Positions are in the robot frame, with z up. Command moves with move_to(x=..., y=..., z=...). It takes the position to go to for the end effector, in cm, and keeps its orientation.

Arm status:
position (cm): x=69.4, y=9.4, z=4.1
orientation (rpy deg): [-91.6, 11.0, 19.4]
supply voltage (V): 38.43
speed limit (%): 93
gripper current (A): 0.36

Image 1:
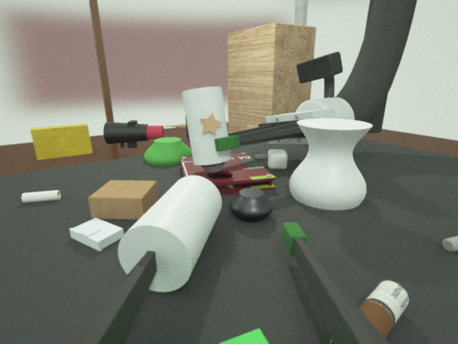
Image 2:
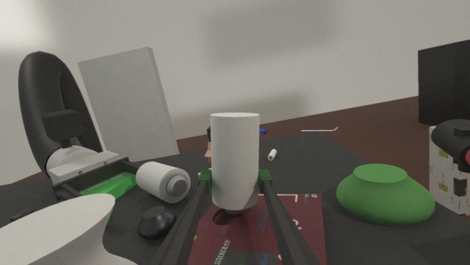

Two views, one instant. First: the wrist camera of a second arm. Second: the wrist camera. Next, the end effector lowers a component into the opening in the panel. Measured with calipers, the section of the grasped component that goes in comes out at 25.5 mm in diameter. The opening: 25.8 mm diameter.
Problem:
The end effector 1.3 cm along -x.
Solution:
move_to(x=68.1, y=9.4, z=4.1)
